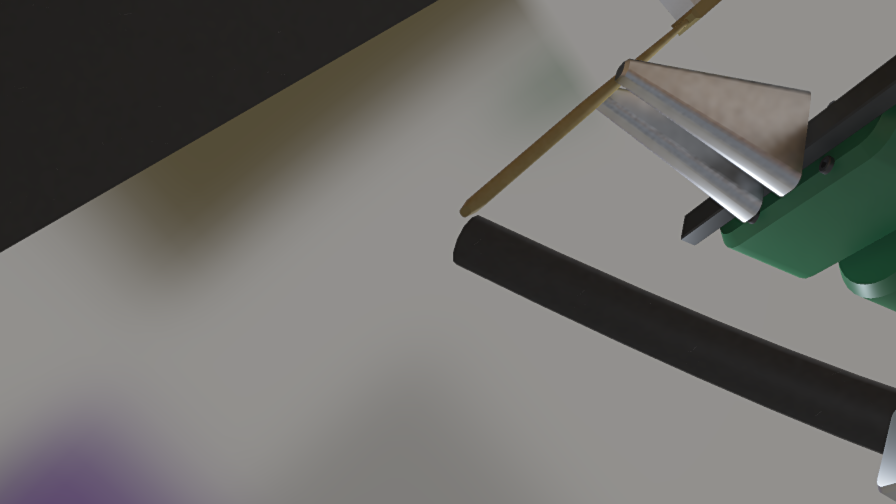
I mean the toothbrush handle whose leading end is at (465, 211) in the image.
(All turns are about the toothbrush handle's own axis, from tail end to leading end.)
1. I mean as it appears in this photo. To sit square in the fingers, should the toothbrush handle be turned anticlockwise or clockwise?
Anticlockwise
